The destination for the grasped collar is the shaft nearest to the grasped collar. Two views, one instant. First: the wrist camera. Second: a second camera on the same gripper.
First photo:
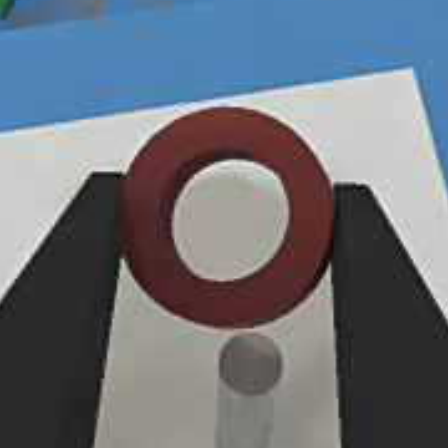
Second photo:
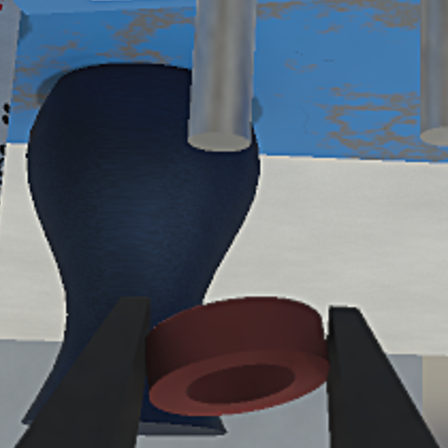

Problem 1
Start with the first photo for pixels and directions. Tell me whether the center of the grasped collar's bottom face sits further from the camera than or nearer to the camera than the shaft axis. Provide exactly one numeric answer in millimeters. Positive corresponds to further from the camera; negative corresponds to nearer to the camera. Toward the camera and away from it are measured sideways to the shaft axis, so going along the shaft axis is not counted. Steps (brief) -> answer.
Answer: The first photo: leading end at [234, 222], shaft at [250, 363]
The second photo: leading end at [233, 332], shaft at [219, 142]
Let g be the gap along the axis, d the offset away from the first photo's camera, and s the offset to the right in the first photo
s ≈ -2.7 mm
In the first photo it looks 12.1 mm out along the axis: 0.26 g + 0.97 d + 0.04 s = 12.1
In the second photo it looks 20.0 mm out along the axis: 0.95 g + 0.3 d - 0.01 s = 20.0
Solving: g = 18.6 mm, d = 7.6 mm
So: 7.6
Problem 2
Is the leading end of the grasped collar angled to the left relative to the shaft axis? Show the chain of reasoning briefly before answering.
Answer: Leading end at [234, 222]
10 mm back along its center line: [213, 206]
If it were straight, that would be at [236, 180]
The difference has a component of 21.0 px to the left
At about 11.91 px/mm, that's 21.0 / 11.91 = 1.8 mm
Its back end leans asin(1.8 / 10) = 10° that way, so its leading end points to the right
So: no
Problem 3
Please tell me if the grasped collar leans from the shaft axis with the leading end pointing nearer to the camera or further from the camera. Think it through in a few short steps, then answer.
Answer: Leading end at [234, 222]
10 mm back along its center line: [213, 206]
If it were straight, that would be at [236, 180]
The difference has a component of 25.7 px nearer to the camera
At about 11.17 px/mm, that's 25.7 / 11.17 = 2.3 mm
Its back end leans asin(2.3 / 10) = 13° that way, so its leading end points further from the camera
So: further
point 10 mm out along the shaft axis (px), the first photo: [254, 335]
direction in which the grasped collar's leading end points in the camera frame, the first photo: [0.18, 0.29, 0.94]
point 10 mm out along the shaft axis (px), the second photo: [214, 236]
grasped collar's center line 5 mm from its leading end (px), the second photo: [239, 377]
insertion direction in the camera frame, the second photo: [0.04, -0.95, 0.29]
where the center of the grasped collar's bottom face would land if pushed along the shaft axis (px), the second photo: [240, 164]
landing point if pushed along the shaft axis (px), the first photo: [230, 286]
